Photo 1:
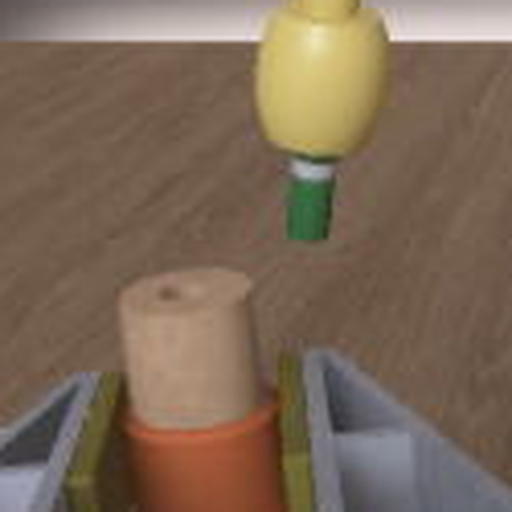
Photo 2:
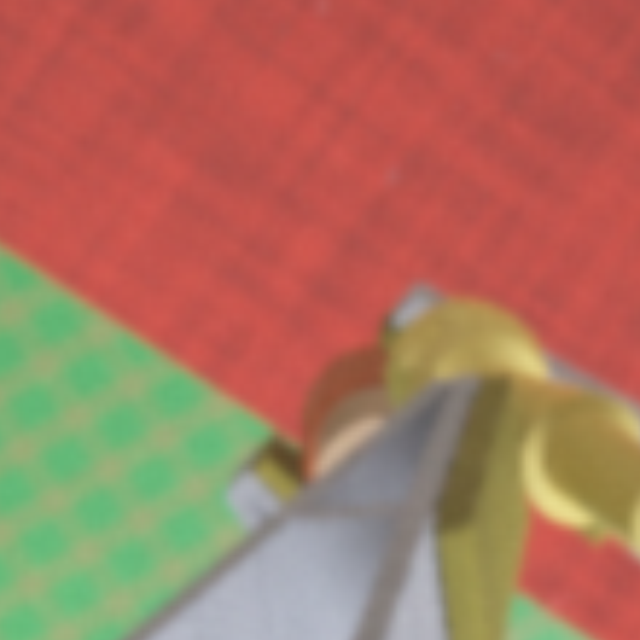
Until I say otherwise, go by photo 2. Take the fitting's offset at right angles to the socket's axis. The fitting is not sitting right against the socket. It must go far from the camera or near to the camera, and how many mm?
Far from the camera, by 13.9 mm.

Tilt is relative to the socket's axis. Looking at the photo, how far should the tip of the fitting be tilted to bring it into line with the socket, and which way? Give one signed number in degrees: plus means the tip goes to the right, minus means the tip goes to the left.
13.2°

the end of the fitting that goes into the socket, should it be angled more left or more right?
right

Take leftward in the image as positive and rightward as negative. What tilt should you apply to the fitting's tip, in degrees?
-13.2°

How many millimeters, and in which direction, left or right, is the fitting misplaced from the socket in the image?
4.6 mm, right

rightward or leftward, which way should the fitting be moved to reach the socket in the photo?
leftward
